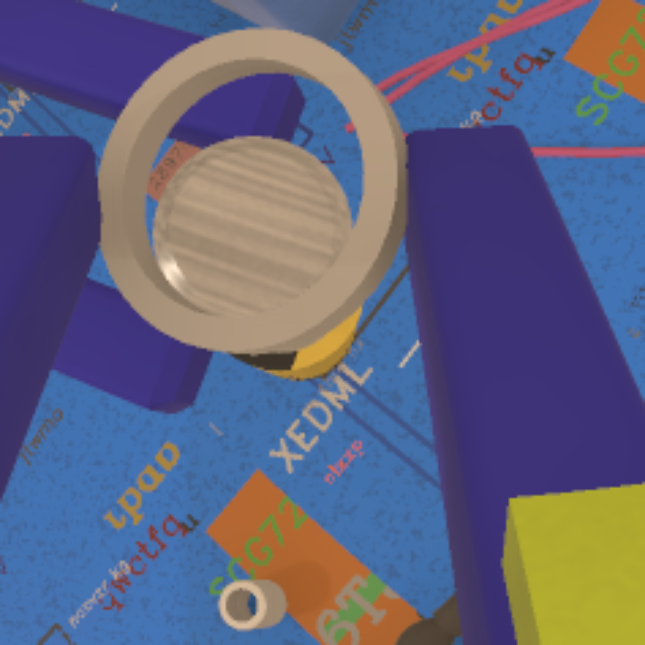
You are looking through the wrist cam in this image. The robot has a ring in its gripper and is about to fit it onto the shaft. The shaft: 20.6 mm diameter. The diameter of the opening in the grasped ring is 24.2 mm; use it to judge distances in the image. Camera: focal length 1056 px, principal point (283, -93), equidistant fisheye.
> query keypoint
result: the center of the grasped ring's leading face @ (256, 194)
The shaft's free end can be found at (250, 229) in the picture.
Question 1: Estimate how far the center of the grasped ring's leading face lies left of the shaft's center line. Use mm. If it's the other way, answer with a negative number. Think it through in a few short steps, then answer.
Leading end at (256, 194), shaft at (250, 229)
Gap along the axis ≈ 8.0 mm
Pushed straight on, it lands at (262, 209)
Its miss has a component of 11.9 px right
Scale that way ≈ 9.92 px/mm
Offset = 11.9 / 9.92 = 1.2 mm
Answer: -1.2
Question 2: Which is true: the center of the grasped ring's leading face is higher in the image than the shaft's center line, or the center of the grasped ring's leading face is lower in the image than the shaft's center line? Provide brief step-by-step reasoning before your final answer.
Leading end at (256, 194), shaft at (250, 229)
Gap along the axis ≈ 8.0 mm
Pushed straight on, it lands at (262, 209)
Its miss has a component of 19.6 px up in the image
Scale that way ≈ 9.67 px/mm
Offset = 19.6 / 9.67 = 2.0 mm
Answer: Higher
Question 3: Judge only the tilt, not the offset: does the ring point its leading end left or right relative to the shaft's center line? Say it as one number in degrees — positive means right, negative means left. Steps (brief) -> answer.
Leading end at (256, 194)
10 mm back along its center line: (208, 170)
If it were straight, that would be at (248, 172)
The difference has a component of 41.2 px left
At about 11.7 px/mm, that's 41.2 / 11.7 = 3.5 mm
Its tail end leans asin(3.5 / 10) = 20° that way, so its leading end points right
Answer: 20
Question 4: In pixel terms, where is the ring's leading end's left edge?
(119, 205)
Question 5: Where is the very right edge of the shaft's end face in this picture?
(333, 228)
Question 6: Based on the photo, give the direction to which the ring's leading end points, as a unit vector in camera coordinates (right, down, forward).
[0.40, 0.44, 0.81]
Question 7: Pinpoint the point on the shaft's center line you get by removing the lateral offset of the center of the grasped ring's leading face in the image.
(244, 215)
